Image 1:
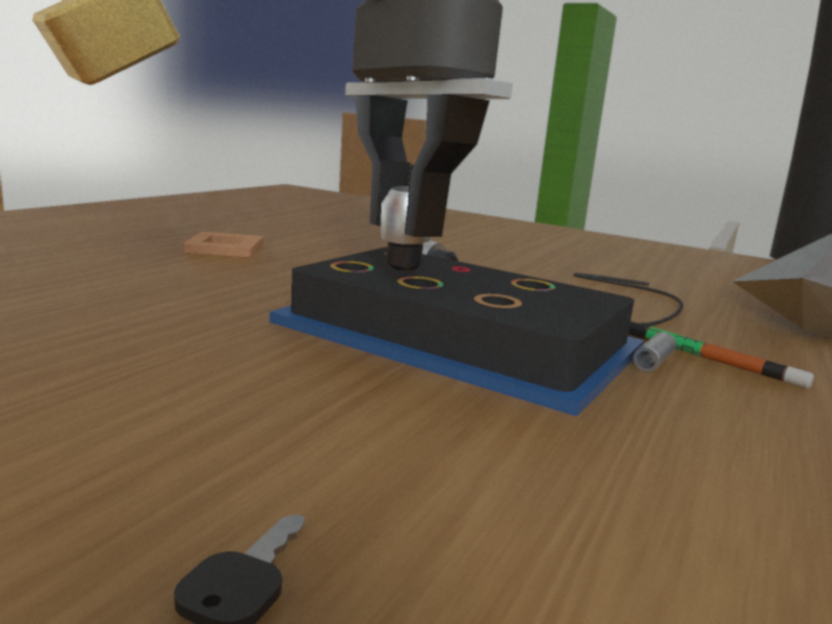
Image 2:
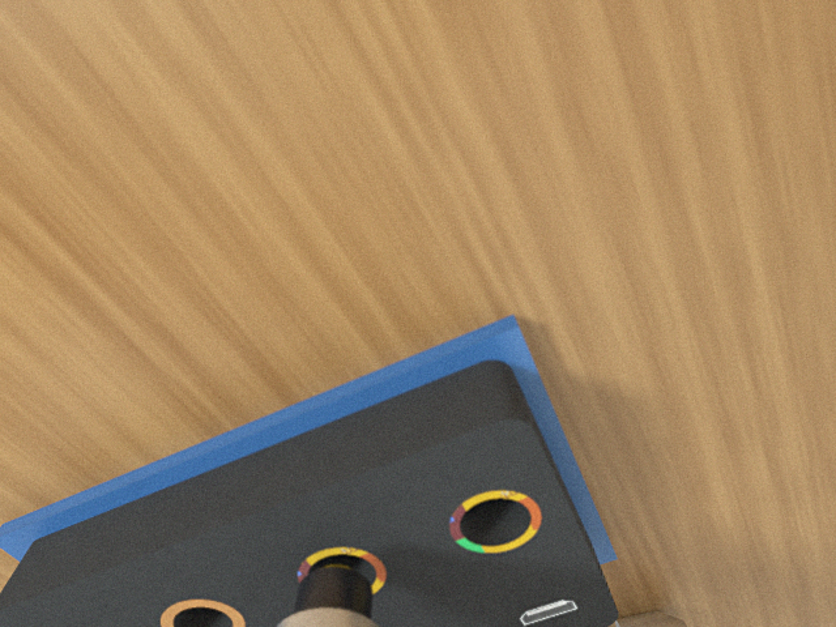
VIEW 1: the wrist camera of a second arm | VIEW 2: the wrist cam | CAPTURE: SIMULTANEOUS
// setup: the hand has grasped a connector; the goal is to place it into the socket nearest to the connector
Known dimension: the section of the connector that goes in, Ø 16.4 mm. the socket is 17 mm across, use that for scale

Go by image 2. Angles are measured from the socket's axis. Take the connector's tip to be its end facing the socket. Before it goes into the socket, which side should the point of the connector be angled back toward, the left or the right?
It should be angled back toward the left.

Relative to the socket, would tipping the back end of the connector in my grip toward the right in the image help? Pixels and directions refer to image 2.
Yes

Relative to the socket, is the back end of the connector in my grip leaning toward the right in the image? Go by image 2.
No

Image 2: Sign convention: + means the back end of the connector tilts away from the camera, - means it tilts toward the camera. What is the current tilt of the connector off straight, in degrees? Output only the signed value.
-2

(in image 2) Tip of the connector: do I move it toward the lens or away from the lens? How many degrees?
Toward the lens, 2°

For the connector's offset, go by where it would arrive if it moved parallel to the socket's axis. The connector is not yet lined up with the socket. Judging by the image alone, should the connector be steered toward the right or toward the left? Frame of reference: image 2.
Toward the right

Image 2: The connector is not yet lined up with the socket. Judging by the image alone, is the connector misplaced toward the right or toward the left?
Toward the left

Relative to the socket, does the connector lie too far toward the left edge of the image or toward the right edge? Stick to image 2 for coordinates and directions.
It lies too far toward the left edge.

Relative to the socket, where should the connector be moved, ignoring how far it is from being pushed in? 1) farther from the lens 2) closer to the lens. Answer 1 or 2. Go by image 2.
1
